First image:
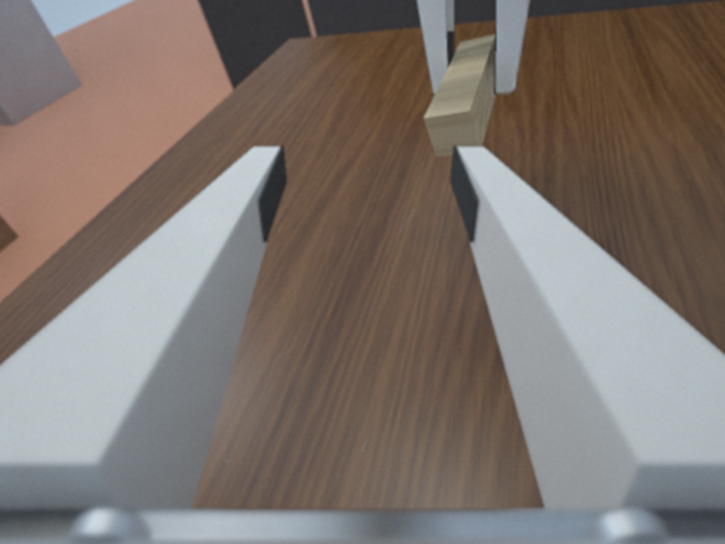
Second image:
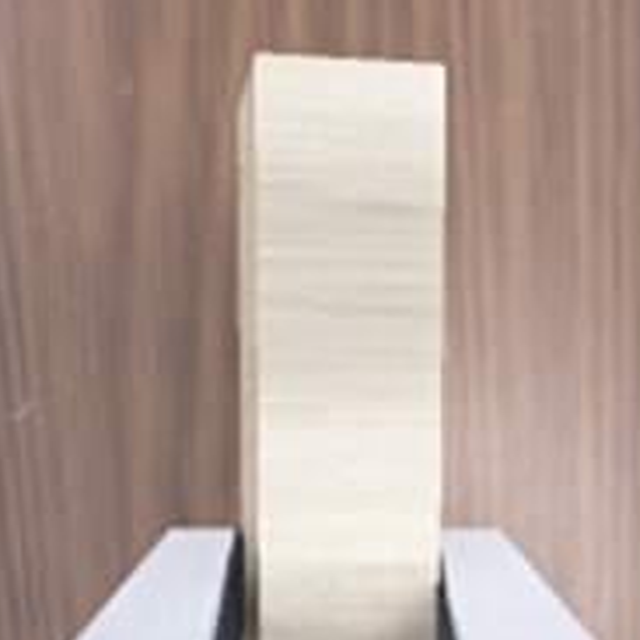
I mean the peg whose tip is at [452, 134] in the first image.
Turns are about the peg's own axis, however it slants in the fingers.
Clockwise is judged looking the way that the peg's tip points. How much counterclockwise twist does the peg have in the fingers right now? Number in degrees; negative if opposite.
-10
